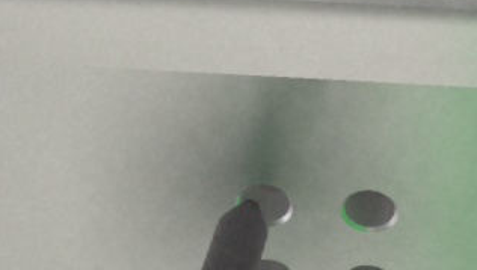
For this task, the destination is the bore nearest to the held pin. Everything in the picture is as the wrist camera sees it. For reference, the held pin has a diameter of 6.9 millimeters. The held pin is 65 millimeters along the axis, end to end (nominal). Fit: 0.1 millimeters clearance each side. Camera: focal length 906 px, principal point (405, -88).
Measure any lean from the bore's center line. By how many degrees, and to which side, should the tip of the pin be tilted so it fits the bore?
2.3° to the left
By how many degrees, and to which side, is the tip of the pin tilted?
2.3° to the right
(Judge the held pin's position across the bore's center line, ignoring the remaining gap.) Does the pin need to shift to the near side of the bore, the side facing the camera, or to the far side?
far
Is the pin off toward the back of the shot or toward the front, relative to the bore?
Toward the front
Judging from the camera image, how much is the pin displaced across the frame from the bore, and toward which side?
1.9 mm toward the left
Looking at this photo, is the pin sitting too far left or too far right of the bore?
It's sitting too far left.
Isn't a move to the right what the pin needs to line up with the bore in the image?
Yes
